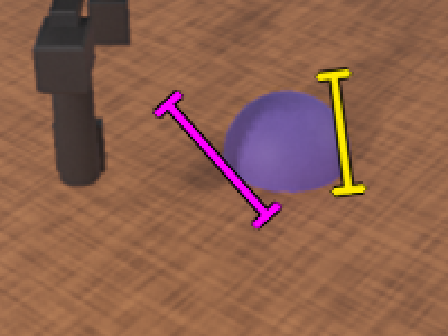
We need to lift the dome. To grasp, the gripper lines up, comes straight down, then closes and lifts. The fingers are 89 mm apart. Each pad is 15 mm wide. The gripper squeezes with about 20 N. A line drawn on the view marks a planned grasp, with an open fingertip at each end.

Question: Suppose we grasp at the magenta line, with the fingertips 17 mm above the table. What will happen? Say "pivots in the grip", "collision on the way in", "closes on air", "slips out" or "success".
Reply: closes on air
